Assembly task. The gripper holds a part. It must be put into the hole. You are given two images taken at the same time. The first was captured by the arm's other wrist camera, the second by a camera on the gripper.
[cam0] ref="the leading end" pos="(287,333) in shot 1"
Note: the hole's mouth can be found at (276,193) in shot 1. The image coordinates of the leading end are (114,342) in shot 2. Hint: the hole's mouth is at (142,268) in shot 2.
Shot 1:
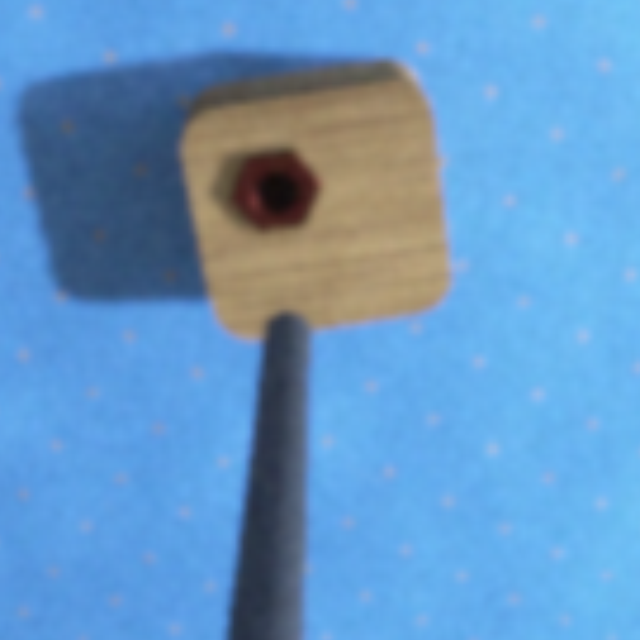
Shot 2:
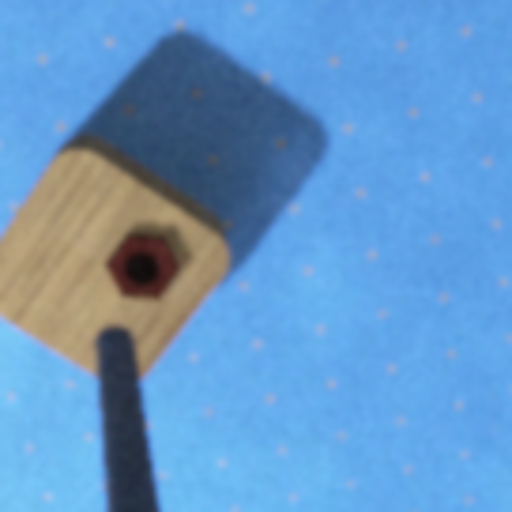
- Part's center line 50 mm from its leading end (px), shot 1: (275,503)
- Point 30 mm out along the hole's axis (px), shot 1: (280,259)
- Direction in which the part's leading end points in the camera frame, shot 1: [0.06, -0.17, 0.98]
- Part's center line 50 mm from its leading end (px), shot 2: (131,495)
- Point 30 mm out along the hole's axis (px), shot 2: (138,319)
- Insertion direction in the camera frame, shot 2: [0.00, -0.27, 0.96]
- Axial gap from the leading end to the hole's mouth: 47 mm
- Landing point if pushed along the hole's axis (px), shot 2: (126,258)
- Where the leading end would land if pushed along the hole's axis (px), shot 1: (279,216)
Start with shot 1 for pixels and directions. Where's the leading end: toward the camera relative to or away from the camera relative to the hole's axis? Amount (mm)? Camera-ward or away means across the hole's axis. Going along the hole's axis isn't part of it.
Away, 5 mm
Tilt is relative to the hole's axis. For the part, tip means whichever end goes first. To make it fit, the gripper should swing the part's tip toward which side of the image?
Left
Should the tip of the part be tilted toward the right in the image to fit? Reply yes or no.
no
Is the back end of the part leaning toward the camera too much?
Yes
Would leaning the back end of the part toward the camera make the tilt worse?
Yes
